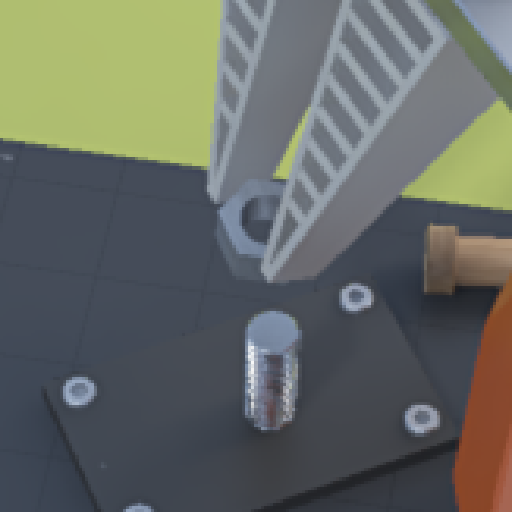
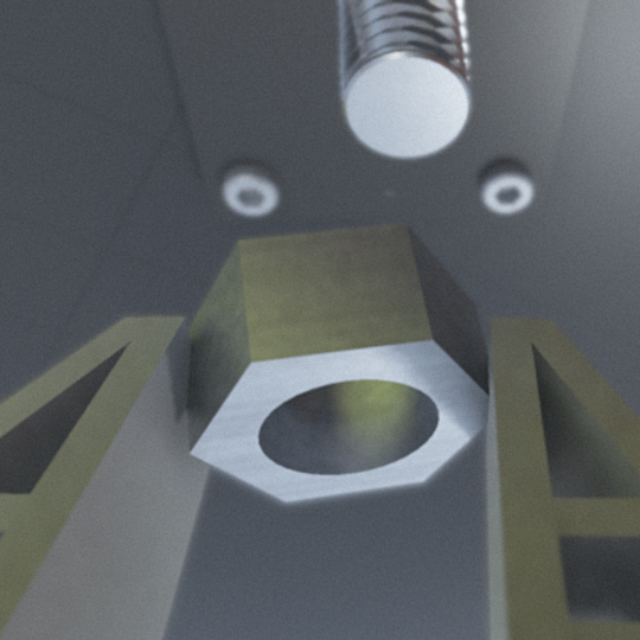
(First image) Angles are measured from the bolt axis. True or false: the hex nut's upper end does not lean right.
false
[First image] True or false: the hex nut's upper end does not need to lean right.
true
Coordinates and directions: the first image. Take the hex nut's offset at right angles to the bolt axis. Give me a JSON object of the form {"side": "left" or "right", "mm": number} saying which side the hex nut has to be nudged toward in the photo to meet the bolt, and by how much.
{"side": "right", "mm": 2}
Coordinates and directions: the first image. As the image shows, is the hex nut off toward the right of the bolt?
No
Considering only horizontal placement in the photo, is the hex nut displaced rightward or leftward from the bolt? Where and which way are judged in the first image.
It's displaced leftward.
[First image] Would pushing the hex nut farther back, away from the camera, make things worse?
Yes
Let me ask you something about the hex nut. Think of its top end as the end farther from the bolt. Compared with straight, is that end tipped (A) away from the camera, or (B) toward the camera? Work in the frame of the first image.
B
